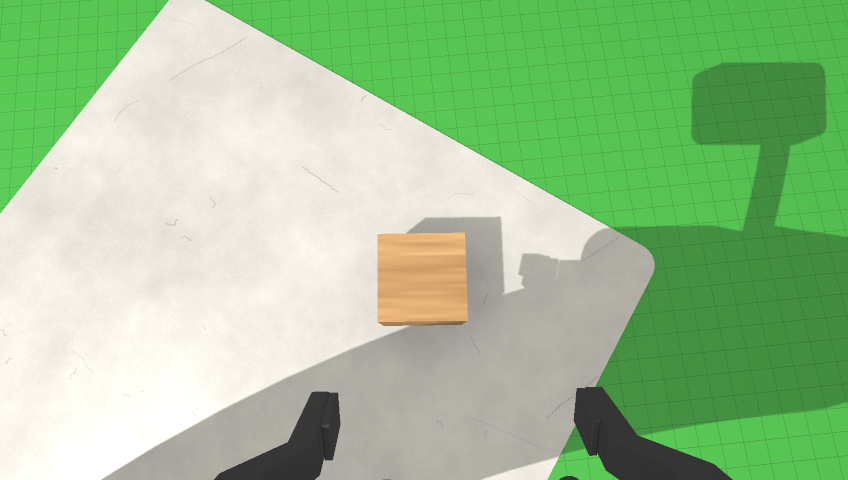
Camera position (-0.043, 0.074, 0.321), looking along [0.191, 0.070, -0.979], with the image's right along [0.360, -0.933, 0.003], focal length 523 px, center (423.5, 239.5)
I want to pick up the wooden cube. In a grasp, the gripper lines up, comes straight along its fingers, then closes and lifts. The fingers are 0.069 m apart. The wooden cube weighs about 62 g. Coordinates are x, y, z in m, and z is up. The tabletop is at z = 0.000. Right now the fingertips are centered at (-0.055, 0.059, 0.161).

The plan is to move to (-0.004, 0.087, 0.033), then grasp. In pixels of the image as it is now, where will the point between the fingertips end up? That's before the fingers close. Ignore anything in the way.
(426, 272)

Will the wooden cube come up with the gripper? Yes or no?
Yes
